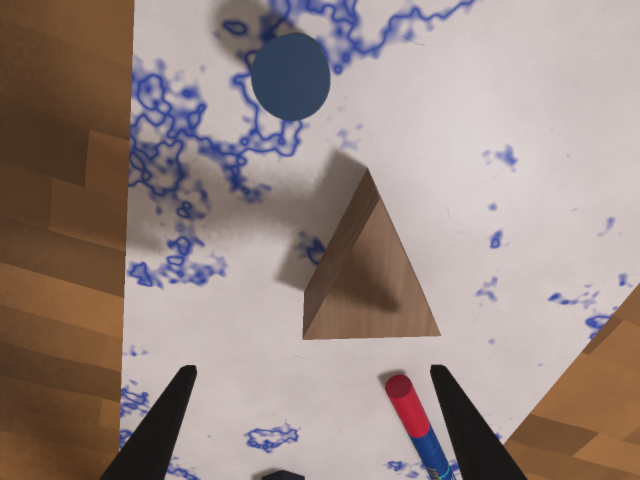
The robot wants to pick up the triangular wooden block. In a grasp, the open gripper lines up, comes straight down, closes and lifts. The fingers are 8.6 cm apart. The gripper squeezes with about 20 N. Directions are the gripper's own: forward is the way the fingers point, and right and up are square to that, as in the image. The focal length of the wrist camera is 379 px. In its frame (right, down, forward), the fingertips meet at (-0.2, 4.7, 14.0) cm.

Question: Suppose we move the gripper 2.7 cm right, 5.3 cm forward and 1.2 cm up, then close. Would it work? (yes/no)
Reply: yes

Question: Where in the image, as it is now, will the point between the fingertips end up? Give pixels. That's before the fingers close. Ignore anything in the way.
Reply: (370, 264)

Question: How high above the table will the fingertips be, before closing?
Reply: 0.9 cm

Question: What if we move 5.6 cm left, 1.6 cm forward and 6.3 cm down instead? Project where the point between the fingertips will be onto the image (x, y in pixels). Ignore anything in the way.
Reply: (198, 435)

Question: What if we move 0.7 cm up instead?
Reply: (314, 354)
